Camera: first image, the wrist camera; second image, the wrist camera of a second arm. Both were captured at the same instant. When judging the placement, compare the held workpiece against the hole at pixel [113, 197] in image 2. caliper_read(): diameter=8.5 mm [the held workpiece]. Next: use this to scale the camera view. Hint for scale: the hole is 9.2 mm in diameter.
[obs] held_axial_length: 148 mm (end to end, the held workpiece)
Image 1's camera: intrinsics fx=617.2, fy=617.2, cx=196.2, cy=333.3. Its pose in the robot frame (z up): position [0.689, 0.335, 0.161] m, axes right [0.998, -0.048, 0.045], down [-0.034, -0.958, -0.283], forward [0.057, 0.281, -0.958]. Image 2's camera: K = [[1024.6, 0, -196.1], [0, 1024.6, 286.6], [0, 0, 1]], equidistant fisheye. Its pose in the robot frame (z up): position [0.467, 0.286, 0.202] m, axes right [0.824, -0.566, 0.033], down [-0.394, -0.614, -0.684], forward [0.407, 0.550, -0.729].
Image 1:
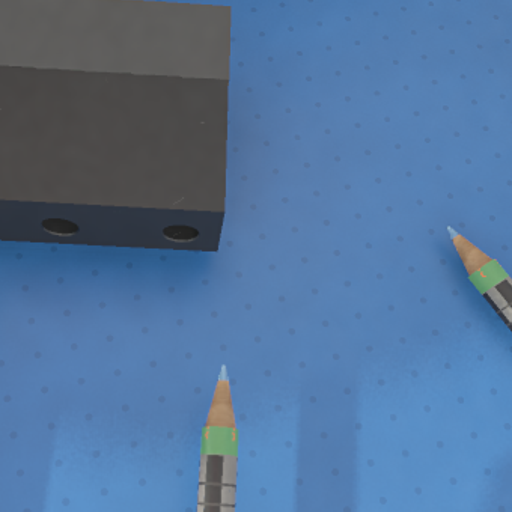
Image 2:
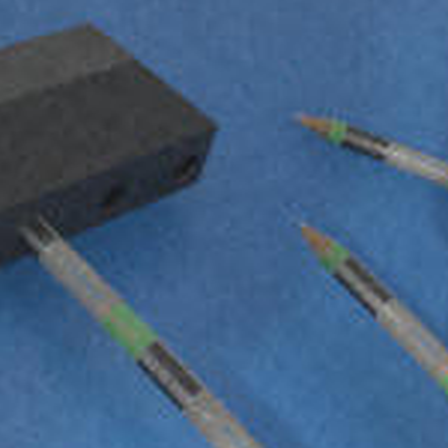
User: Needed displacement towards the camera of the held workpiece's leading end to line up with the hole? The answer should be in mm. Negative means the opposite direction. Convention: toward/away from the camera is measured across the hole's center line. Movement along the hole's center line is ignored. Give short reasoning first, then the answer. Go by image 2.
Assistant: Image 2: leading end at x=294, y=219, hole at x=113, y=197
Image 1: leading end at x=224, y=365, hole at x=59, y=227
Let g be the gap along the axis, d the offset away from image 2's camera, and s the offset downward in image 2
s ≈ -30.6 mm
In image 2 it looks 44.0 mm out along the axis: 0.89 g + 0.46 d + 0.03 s = 44.0
In image 1 it looks 41.0 mm across the axis (right is positive): 0.87 d - 0.49 s = 41.0
Solving: g = 35.0 mm, d = 29.9 mm
Final answer: 29.9
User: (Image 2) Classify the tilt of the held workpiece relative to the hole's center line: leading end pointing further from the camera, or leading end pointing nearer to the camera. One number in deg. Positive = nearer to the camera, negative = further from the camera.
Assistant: -1
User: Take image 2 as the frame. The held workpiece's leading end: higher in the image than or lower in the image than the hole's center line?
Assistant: higher
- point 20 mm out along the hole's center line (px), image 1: x=51, y=301
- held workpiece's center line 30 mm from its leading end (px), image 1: x=216, y=496
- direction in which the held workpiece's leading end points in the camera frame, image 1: [0.07, -0.96, 0.27]
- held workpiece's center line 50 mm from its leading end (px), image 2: x=412, y=336
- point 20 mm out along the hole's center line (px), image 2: x=160, y=241
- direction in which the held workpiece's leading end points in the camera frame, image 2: [-0.47, -0.66, 0.59]
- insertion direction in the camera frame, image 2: [-0.49, -0.65, 0.58]
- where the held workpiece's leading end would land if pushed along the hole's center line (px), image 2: x=213, y=149
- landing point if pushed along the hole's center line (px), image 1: x=227, y=230
